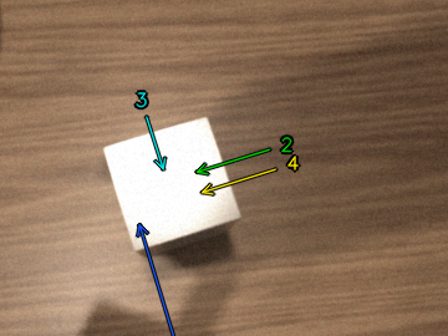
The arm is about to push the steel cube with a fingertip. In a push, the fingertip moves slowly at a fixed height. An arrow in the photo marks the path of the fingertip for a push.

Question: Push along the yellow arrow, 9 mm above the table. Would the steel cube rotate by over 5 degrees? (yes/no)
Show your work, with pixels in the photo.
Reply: The push goes from (276, 169) to (202, 192).
In the photo, it goes mostly left.
The center of mass is at (173, 194). Projected to the push's height, it's at (173, 200).
The push's line passes through the center of mass.
Pushing left, through the center of mass, slides it with almost no turn.
Answer: no
